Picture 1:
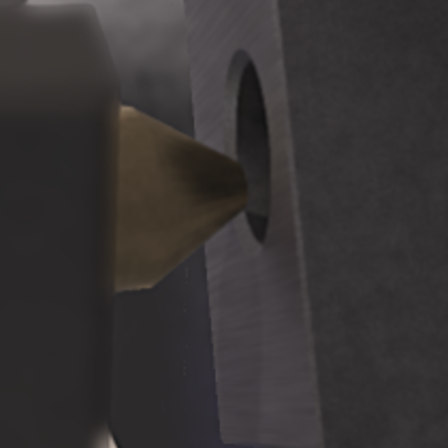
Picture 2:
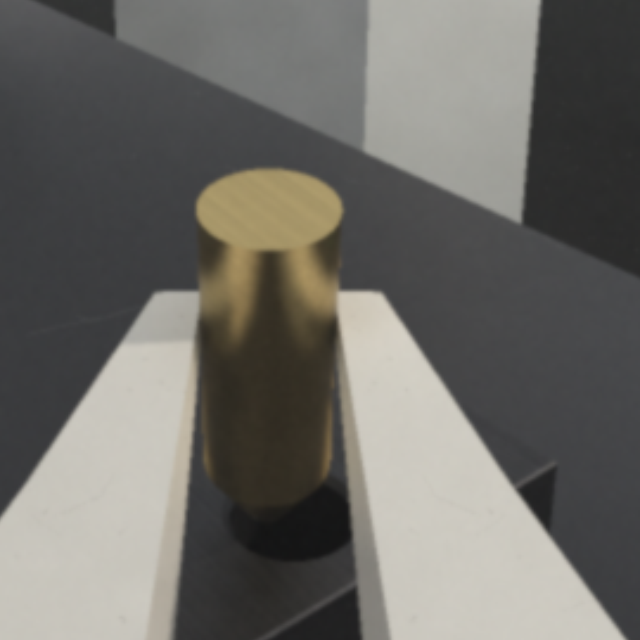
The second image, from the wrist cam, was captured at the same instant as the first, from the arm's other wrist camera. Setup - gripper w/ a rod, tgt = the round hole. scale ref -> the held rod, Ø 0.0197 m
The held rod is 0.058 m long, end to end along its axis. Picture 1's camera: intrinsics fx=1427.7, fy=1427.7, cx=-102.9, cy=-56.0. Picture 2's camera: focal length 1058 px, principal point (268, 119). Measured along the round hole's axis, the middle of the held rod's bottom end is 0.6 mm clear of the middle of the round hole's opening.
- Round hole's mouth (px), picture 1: (245, 151)
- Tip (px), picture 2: (266, 508)
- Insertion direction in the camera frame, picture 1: [1.00, -0.02, -0.01]
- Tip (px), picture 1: (237, 185)
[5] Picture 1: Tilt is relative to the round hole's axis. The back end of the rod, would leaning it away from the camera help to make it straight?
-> Yes
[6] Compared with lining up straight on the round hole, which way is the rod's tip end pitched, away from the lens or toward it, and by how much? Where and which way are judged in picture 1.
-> Away from the lens, 9°
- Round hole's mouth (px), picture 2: (291, 511)
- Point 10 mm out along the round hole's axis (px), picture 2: (292, 459)
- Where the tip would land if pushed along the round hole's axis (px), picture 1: (243, 185)
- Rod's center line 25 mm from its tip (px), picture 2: (267, 392)
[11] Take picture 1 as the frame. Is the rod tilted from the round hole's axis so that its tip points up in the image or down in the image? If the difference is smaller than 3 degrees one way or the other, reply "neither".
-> Up
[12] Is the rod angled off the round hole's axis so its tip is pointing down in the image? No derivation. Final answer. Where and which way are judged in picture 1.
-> No
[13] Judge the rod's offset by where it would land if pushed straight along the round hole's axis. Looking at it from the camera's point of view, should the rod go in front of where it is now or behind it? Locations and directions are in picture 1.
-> front
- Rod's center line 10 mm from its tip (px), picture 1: (151, 194)
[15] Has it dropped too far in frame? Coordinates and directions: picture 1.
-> Yes
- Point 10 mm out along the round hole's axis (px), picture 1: (154, 153)
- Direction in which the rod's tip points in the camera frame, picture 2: [-0.01, 0.88, 0.48]
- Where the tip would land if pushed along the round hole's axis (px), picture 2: (266, 512)
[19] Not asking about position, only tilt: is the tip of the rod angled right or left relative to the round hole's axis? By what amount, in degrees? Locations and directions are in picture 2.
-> 1 degree left
